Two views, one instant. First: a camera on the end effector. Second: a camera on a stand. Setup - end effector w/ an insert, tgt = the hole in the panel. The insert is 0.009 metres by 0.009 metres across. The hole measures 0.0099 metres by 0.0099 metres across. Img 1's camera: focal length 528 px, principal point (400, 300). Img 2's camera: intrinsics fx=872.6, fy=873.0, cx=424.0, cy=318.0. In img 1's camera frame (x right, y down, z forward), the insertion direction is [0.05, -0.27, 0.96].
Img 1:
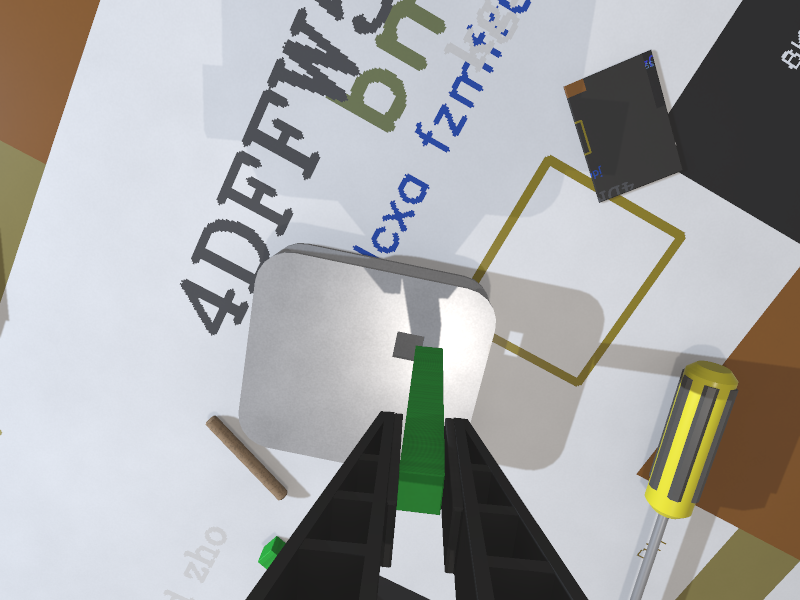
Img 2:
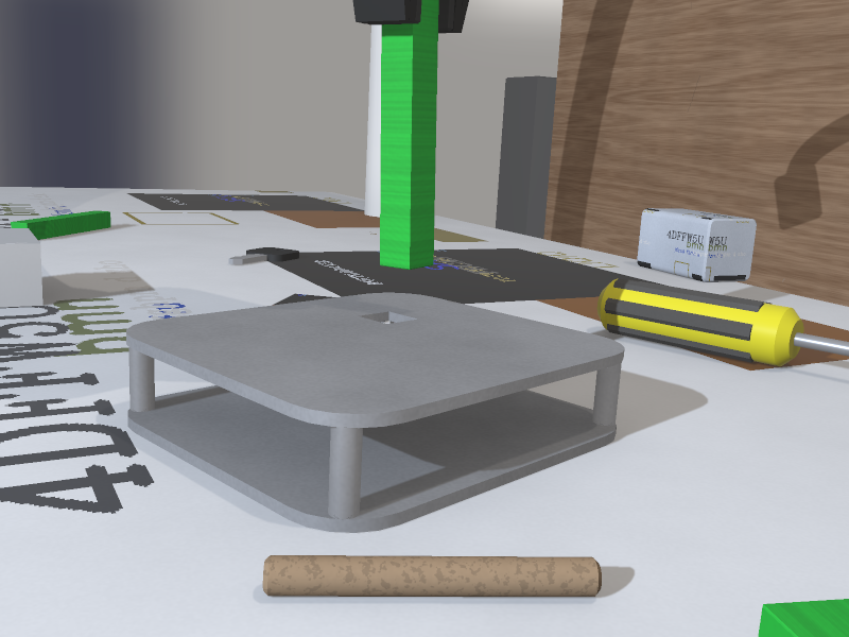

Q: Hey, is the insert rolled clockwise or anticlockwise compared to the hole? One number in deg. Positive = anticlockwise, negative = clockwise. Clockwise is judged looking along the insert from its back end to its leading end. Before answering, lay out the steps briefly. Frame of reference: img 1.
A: Across its leading end, its midline runs from (414, 358) to (441, 360)
Matched to the hole, that would run from (414, 356) to (441, 362)
So it's rolled about 7° anticlockwise
Answer: 7

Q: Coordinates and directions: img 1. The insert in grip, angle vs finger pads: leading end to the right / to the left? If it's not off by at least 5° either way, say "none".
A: none

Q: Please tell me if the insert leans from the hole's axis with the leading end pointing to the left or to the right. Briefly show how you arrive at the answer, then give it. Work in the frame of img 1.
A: Leading end at (427, 359)
50 mm back along its center line: (423, 433)
If it were straight, that would be at (428, 438)
The difference has a component of 5.5 px to the left
At about 4.17 px/mm, that's 5.5 / 4.17 = 1.3 mm
Its back end leans asin(1.3 / 50) = 1° that way, so its leading end points to the right
Answer: Right

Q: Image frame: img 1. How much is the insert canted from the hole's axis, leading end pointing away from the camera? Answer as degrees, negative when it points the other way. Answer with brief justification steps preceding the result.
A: If it were straight, the insert would be seen about 22° from end-on
It's seen about 21° from end-on
Its back end leans 22 - 21 = 1° nearer to the camera, so its leading end points further from the camera
Answer: 1

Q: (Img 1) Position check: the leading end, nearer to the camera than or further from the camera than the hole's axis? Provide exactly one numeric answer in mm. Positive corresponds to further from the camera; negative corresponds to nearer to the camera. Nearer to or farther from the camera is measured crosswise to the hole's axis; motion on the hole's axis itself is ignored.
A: -0.3
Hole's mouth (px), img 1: (408, 346)
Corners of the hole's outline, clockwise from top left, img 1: (397, 331), (425, 336), (419, 362), (392, 356)
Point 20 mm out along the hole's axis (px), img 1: (406, 369)
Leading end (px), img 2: (406, 265)
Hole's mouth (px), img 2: (388, 317)
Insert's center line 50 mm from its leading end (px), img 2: (409, 44)
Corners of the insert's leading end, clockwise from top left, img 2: (379, 265), (404, 261), (433, 265), (409, 270)
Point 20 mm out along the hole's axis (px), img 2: (391, 231)
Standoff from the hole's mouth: 11.5 mm
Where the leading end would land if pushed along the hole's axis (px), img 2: (404, 313)
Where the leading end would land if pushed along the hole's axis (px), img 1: (427, 346)

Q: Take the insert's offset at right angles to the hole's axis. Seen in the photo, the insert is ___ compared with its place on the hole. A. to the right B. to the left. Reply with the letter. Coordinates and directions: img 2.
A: A

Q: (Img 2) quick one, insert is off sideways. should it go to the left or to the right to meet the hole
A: to the left
